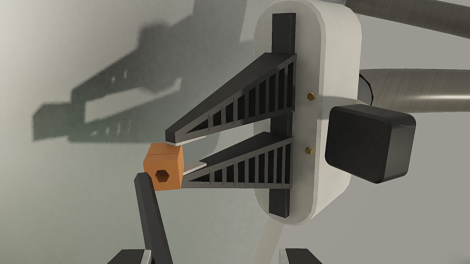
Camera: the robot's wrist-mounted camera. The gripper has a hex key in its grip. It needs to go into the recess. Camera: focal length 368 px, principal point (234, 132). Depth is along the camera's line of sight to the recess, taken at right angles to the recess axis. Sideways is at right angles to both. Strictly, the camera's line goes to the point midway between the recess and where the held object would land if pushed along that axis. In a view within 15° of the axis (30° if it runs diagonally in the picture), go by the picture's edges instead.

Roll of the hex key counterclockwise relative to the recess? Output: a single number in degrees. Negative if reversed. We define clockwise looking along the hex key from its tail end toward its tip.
-4
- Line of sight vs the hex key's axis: 32°
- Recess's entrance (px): (161, 176)

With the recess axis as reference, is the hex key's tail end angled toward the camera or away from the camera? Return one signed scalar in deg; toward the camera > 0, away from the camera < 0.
-2

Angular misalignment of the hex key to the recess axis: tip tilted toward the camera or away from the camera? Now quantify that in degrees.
2° toward
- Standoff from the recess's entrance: 30.6 mm
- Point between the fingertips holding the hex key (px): (215, 260)
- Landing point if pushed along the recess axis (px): (156, 145)
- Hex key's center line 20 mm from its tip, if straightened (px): (128, 211)
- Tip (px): (142, 178)

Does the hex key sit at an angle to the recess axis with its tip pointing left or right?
Left

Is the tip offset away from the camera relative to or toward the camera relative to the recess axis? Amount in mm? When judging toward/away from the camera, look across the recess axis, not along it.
11.7 mm toward
